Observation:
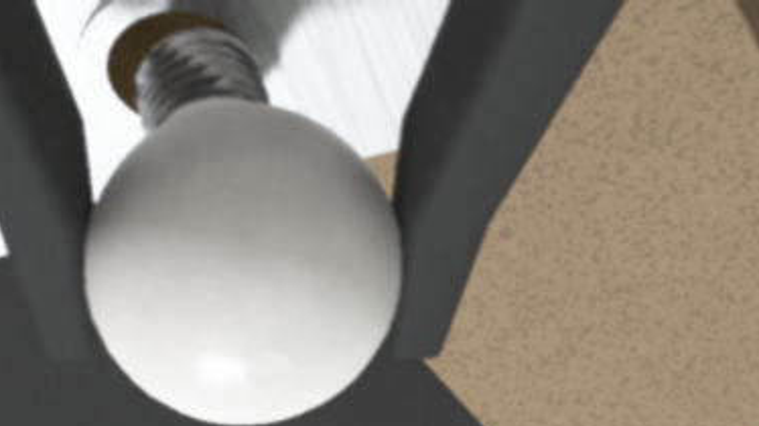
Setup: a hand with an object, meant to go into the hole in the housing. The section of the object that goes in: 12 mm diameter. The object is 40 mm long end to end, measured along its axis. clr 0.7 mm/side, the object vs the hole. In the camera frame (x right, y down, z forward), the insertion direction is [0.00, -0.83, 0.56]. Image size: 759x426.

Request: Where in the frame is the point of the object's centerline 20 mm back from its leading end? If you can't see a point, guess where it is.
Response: (229, 213)

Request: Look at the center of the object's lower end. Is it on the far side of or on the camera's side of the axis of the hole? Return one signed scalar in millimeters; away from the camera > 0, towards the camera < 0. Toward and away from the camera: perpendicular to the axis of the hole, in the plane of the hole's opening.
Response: 0

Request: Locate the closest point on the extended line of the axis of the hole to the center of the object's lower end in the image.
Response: (177, 79)

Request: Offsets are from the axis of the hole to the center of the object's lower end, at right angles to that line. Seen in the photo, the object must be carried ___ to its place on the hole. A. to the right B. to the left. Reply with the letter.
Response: B

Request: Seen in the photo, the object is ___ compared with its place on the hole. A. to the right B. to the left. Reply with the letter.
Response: A

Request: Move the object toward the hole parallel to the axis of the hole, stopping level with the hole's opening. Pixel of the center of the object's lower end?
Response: (198, 73)

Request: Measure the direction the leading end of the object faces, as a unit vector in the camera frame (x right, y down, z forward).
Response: [-0.15, -0.74, 0.66]

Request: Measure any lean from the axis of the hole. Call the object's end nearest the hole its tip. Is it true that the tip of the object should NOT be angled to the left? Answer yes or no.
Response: yes

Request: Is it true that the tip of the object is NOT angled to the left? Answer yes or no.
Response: no

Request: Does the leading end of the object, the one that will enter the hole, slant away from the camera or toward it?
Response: away

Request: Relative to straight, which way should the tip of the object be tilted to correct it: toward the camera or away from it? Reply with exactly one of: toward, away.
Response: toward

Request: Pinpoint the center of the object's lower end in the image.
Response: (197, 82)

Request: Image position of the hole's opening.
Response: (177, 70)
